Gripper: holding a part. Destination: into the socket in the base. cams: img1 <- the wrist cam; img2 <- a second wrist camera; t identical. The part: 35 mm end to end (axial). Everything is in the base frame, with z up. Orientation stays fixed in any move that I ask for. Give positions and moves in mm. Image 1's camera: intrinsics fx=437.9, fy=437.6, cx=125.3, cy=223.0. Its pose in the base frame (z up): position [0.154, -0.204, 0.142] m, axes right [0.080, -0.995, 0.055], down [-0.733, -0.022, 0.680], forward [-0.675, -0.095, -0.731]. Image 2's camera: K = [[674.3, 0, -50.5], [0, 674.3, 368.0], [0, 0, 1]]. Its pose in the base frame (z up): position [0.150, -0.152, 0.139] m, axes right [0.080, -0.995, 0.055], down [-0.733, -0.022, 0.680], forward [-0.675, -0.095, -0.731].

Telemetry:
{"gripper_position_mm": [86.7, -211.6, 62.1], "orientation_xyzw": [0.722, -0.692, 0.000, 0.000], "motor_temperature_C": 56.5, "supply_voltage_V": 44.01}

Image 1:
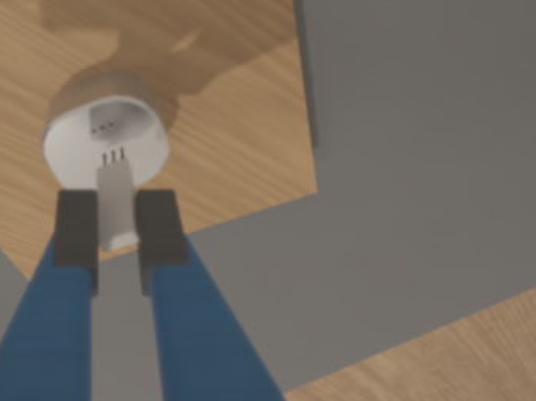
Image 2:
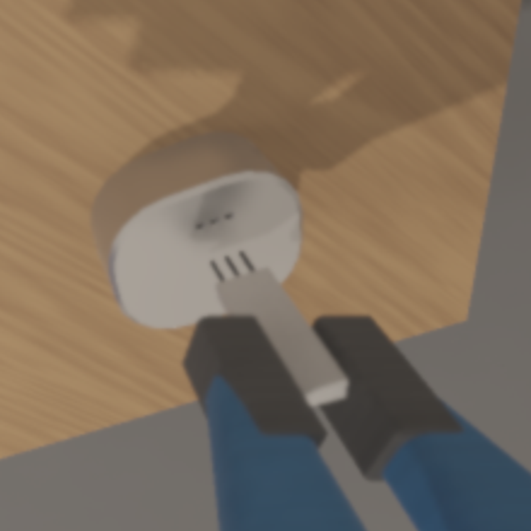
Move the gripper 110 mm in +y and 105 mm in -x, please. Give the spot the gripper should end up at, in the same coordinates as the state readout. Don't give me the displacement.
[-18.3, -101.6, 62.1]

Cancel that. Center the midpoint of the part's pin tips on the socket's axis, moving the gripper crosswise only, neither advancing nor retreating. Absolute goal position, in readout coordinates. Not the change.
[92.2, -208.3, 62.1]

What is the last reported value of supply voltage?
44.01 V
